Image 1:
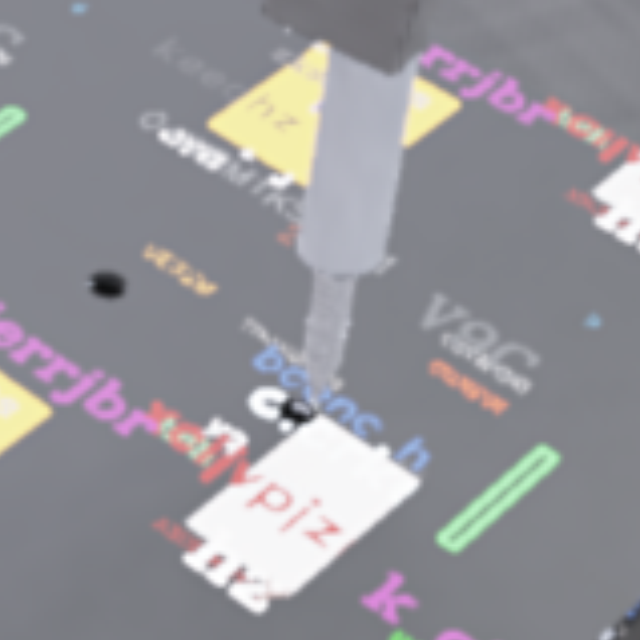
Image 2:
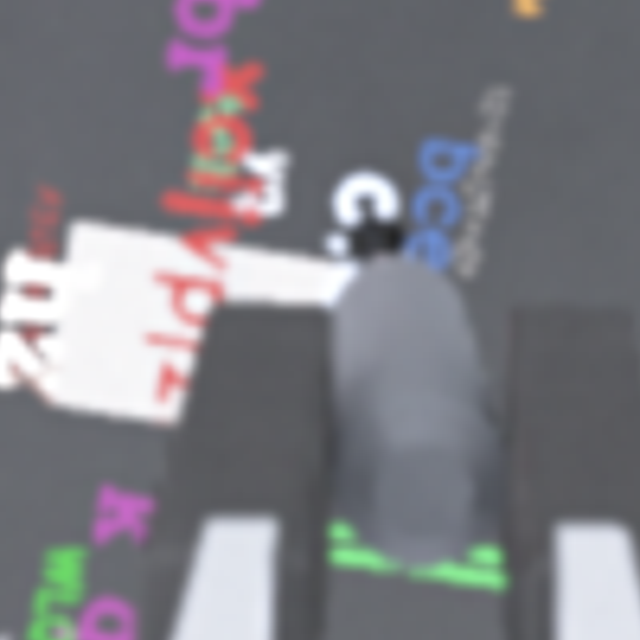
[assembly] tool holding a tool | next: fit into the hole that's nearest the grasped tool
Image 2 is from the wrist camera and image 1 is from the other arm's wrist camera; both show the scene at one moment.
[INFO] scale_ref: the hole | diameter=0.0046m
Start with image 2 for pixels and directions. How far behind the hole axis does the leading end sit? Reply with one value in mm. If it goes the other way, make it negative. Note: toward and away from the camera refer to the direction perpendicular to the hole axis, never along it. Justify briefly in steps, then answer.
Image 2: leading end at (387, 268), hole at (375, 244)
Image 1: leading end at (314, 400), hole at (297, 411)
Let g be the gap along the axis, d the offset away from image 2's camera, and s the offset to the right in image 2
s ≈ 0.9 mm
In image 2 it looks 1.7 mm out along the axis: 0.26 g + 0.97 d - 0.01 s = 1.7
In image 1 it looks 1.6 mm out along the axis: 0.71 g - 0.24 d + 0.66 s = 1.6
Solving: g = 1.8 mm, d = 1.3 mm
=> 1.3
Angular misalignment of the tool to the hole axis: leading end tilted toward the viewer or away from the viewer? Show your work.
If it were straight, the tool would be seen about 16° from end-on
It's seen about 10° from end-on
Its tail end leans 16 - 10 = 6° toward the viewer, so its leading end points away from the viewer
=> Away
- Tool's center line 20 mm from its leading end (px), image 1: (339, 254)
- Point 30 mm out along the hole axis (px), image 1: (354, 205)
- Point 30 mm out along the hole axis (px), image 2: (368, 372)
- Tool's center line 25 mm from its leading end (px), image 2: (398, 338)
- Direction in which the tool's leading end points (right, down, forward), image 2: [-0.04, -0.02, 1.00]
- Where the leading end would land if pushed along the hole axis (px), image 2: (387, 261)
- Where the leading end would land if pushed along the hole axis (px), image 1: (311, 412)
